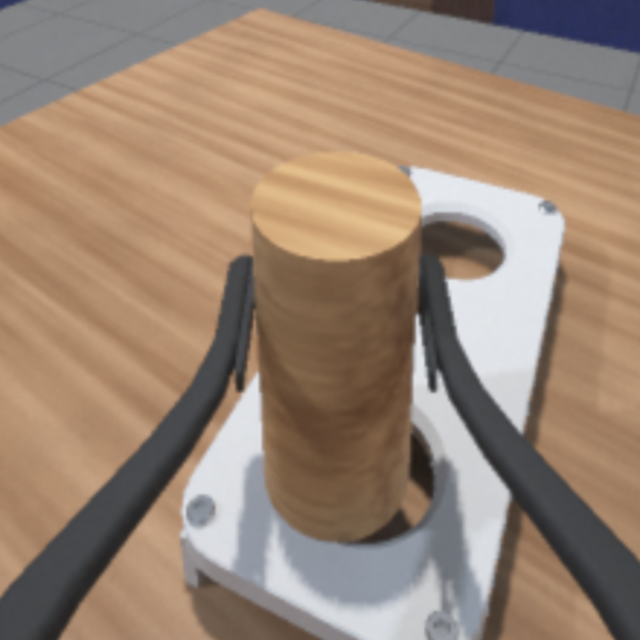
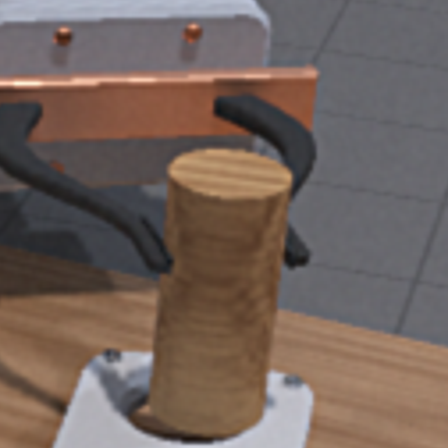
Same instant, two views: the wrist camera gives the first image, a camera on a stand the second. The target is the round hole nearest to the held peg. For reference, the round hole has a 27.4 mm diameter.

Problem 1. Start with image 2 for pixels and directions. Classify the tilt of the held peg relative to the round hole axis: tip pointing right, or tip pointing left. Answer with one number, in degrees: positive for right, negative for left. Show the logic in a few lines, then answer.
Tip at (206, 406)
50 mm back along its center line: (226, 211)
If it were straight, that would be at (226, 211)
The difference has a component of 0.0 px right
At about 4.49 px/mm, that's 0.0 / 4.49 = 0.0 mm
Its upper end leans asin(0.0 / 50) = 0° that way
Answer: 0
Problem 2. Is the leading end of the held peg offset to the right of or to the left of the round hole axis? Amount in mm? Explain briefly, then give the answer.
Tip at (206, 406), round hole at (185, 411)
Gap along the axis ≈ 0.2 mm
Pushed straight in, it lands at (206, 407)
Its miss has a component of 19.7 px right
Scale that way ≈ 4.32 px/mm
Offset = 19.7 / 4.32 = 4.6 mm
Answer: Right, 4.6 mm
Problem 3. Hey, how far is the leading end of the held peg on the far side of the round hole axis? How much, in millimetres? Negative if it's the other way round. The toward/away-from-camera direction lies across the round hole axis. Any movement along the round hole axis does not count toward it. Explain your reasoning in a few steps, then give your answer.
Image 2: tip at (206, 406), round hole at (185, 411)
Image 1: tip at (336, 464), round hole at (363, 458)
Let g be the gap along the axis, d the offset away from image 2's camera, and s the offset to the right in image 2
s ≈ 4.6 mm
In image 2 it looks 1.5 mm out along the axis: 0.88 g + 0.48 d = 1.5
In image 1 it looks -1.1 mm out along the axis: 0.59 g - 0.78 d + 0.22 s = -1.1
Solving: g = 0.2 mm, d = 2.8 mm
Answer: +2.8
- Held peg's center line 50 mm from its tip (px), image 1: (336, 247)
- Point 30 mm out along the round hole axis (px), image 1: (366, 336)
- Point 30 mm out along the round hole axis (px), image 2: (197, 295)
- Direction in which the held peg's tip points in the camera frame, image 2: [-0.03, 0.89, 0.45]
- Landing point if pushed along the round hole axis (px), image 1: (336, 464)
